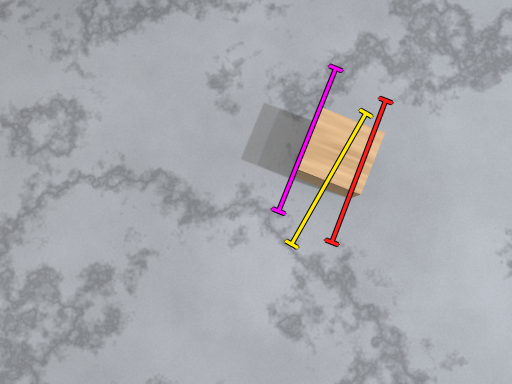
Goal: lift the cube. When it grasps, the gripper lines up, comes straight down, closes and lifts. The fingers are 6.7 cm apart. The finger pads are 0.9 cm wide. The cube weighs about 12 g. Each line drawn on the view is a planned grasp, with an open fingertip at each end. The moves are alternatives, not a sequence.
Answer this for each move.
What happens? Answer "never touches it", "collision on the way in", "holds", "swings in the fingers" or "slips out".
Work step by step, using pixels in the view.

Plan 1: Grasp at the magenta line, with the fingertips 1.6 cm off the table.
Open fingertips: (278, 211) and (335, 68)
Way in: clear.
The fingers overlap it by 1.2 cm from their tips.
Width at the pads: 2.7 cm
Once gripped, the pads press on it head-on.
Weight: about 12 g
Center of mass: (336, 155), 1.3 cm horizontally from the middle of where it's gripped
The pads can hold that.
Answer: holds

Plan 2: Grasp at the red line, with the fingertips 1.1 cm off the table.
Open fingertips: (331, 242) and (385, 100)
Way in: clear.
The fingers overlap it by 1.7 cm from their tips.
Width at the pads: 2.7 cm
Once gripped, the pads press on it head-on.
Weight: about 12 g
Center of mass: (336, 155), 1.2 cm horizontally from the middle of where it's gripped
The pads can hold that.
Answer: holds
